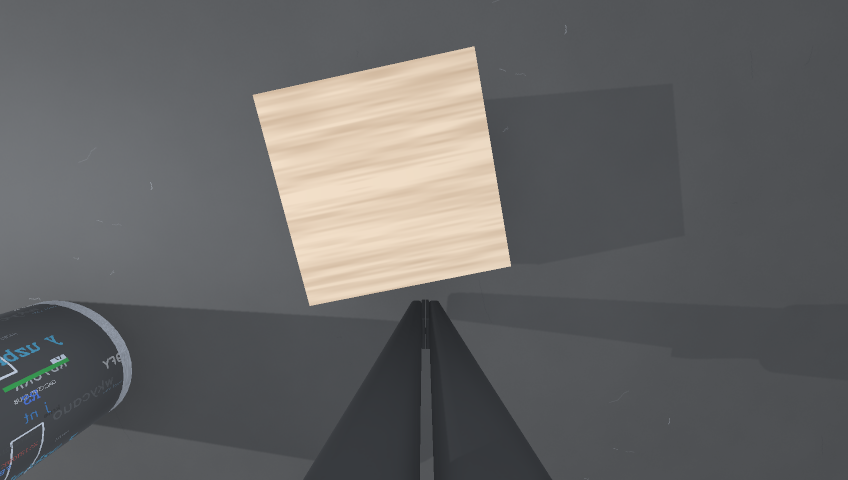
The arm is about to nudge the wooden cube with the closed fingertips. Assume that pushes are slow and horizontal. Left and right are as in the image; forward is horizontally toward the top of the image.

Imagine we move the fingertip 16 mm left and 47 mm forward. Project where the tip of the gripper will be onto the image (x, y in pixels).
(388, 210)

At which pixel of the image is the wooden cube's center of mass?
(395, 184)

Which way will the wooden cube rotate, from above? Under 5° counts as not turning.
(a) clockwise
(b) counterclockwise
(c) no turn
a

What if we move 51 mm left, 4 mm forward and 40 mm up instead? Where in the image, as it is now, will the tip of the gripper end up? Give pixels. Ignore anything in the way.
(277, 343)

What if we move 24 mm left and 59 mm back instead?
(375, 428)

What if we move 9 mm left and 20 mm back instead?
(407, 353)
